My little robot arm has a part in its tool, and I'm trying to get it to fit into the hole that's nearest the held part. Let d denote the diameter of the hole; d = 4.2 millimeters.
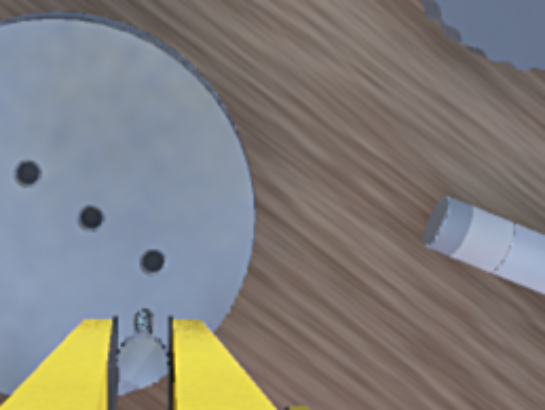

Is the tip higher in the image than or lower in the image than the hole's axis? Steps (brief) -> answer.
Tip at (144, 316), hole at (153, 262)
Gap along the axis ≈ 43.5 mm
Pushed straight in, it lands at (147, 247)
Its miss has a component of 15.0 px up in the image
Scale that way ≈ 5.19 px/mm
Offset = 15.0 / 5.19 = 2.9 mm
=> Higher
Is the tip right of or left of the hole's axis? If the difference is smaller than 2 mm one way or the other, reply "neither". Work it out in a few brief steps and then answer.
Tip at (144, 316), hole at (153, 262)
Gap along the axis ≈ 43.5 mm
Pushed straight in, it lands at (147, 247)
Its miss has a component of 6.0 px left
Scale that way ≈ 5.33 px/mm
Offset = 6.0 / 5.33 = 1.1 mm
=> neither
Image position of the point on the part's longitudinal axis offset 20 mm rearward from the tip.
(142, 359)
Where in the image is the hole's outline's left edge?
(142, 262)
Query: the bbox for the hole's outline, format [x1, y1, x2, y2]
[142, 251, 164, 273]
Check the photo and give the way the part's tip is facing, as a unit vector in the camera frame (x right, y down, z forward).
[0.00, -0.33, 0.94]
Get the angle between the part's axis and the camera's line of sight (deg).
17°
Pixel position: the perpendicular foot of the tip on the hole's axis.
(151, 334)
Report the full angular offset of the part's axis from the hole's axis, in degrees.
0°
